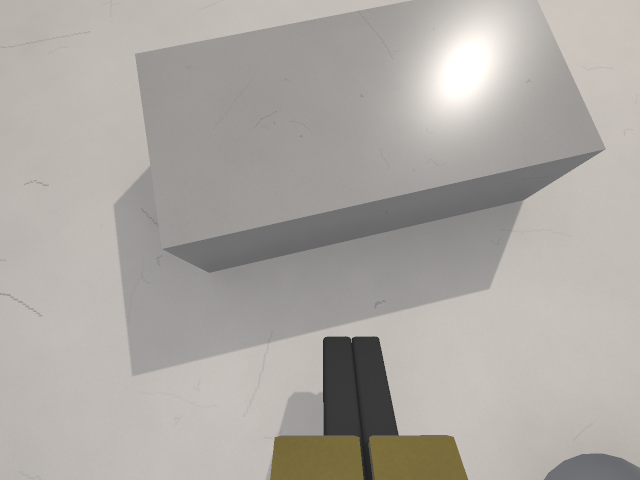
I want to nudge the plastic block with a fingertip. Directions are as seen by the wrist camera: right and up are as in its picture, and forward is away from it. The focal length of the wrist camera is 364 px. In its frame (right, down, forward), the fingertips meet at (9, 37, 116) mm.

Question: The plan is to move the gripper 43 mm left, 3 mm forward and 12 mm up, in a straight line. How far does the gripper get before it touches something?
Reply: All the way

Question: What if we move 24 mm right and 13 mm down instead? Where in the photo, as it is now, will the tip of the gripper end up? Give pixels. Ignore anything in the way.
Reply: (423, 395)
